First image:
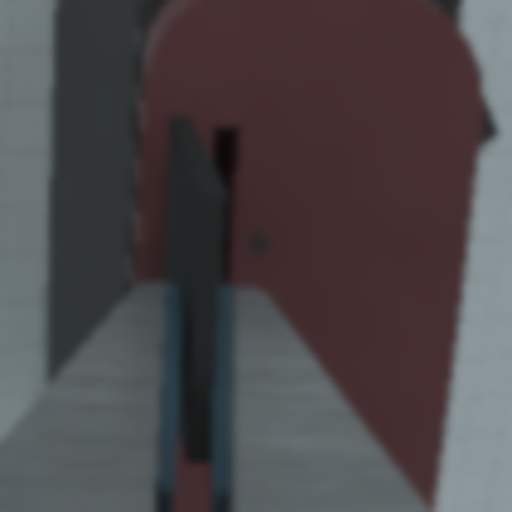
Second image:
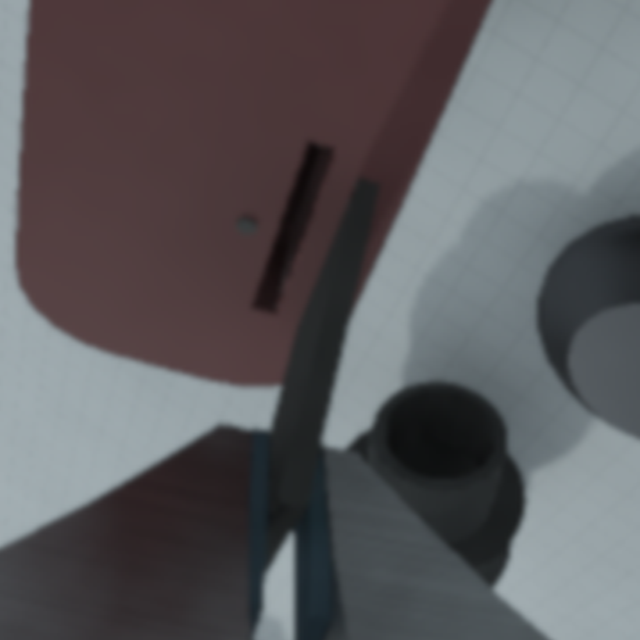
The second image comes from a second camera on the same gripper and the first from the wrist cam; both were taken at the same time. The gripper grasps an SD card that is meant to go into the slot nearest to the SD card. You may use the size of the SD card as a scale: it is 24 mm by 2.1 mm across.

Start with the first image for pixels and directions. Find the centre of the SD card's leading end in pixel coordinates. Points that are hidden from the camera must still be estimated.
x=174, y=229
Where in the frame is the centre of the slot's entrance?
x=219, y=241
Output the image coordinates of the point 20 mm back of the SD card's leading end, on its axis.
x=192, y=288
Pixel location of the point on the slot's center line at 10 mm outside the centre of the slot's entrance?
x=225, y=271
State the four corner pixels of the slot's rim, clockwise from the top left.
x=214, y=127, x=238, y=128, x=224, y=349, x=201, y=348
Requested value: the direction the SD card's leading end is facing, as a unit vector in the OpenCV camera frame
[-0.09, -0.30, 0.95]
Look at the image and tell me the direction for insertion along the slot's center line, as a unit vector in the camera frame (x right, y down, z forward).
[-0.03, -0.32, 0.95]
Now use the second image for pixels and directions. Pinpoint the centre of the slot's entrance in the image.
x=290, y=236
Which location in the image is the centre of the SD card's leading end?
x=335, y=261
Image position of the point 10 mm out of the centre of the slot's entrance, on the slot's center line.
x=273, y=318
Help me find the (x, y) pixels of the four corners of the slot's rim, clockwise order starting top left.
x=308, y=142, x=335, y=149, x=275, y=314, x=252, y=308
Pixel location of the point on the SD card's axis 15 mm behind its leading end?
x=303, y=390
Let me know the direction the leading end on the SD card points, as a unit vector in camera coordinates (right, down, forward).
[0.23, -0.70, 0.68]
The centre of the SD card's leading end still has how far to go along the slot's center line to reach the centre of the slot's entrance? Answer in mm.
0.5 mm
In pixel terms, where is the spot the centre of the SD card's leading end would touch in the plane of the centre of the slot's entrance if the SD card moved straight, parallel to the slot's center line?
x=335, y=257
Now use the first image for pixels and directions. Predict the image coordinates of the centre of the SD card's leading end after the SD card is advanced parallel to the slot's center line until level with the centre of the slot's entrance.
x=174, y=227
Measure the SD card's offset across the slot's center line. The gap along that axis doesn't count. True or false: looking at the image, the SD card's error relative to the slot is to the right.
False
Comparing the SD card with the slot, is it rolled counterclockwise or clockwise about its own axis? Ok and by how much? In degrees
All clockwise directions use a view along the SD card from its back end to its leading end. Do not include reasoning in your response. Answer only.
0 degrees
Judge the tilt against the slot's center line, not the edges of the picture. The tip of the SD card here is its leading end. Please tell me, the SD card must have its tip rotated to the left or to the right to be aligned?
To the right.
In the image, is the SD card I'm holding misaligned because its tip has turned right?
No
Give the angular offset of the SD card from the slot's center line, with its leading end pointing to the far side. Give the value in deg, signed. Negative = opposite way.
1
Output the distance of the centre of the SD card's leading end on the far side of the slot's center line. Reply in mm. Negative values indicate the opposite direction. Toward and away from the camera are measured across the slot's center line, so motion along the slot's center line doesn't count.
-2.1
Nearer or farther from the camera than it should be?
nearer
